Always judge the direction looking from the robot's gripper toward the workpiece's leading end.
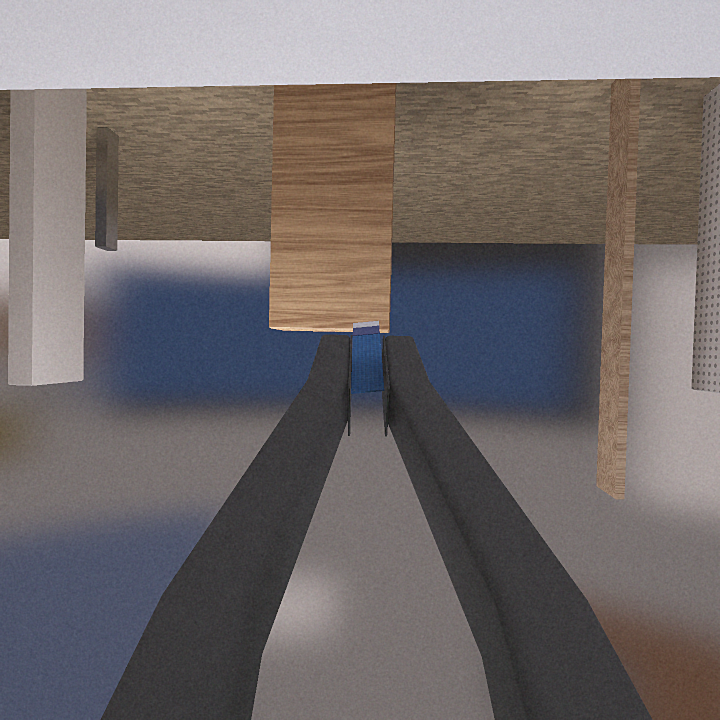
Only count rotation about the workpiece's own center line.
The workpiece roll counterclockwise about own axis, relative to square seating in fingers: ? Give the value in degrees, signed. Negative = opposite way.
+7
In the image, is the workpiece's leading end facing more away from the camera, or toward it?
Away
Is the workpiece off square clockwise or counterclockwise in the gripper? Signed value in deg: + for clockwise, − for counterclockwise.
-7
